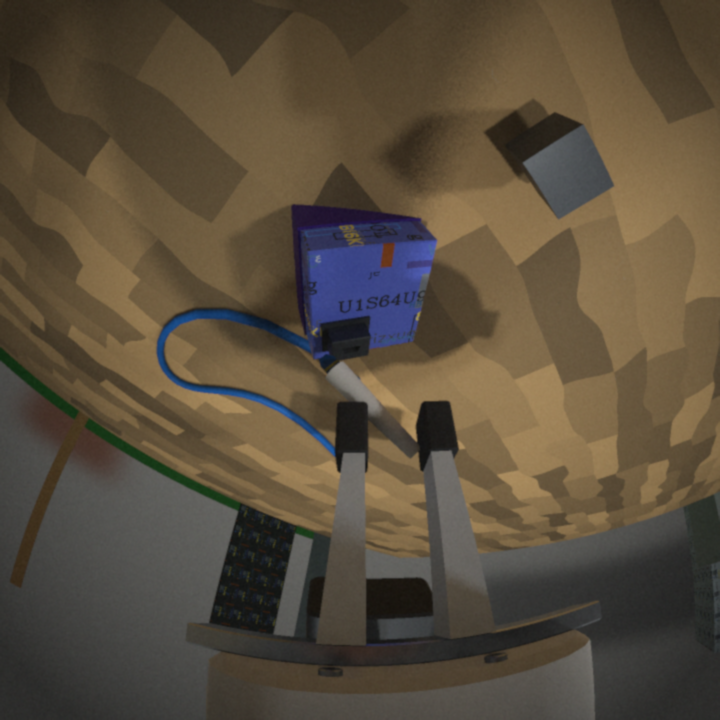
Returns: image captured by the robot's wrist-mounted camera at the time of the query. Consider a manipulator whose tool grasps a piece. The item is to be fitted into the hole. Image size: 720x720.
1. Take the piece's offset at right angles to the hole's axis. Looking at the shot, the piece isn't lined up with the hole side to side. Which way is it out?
Left

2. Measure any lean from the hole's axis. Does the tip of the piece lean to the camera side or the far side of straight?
It leans to the camera side, by 21.3°.

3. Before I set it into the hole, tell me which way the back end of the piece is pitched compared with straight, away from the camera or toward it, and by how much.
Away from the camera by 21.3°

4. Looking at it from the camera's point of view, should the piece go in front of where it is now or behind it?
behind

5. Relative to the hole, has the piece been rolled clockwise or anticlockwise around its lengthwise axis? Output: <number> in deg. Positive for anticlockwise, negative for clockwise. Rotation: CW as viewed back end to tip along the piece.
4.5

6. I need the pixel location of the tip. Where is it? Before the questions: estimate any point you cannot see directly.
[322, 357]

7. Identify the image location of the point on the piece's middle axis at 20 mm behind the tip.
[361, 397]

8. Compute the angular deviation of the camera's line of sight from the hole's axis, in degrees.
50.8

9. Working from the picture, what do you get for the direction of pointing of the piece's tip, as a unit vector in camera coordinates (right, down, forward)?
[-0.69, -0.69, 0.23]

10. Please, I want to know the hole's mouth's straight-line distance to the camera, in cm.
12.2 cm

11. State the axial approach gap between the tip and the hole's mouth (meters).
0.0010

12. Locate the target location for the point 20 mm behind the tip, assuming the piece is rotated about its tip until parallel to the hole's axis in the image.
[335, 403]

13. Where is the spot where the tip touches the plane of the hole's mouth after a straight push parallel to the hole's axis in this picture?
[321, 355]

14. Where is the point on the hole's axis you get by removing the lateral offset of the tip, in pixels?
[351, 351]

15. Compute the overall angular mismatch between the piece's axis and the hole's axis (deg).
32.5
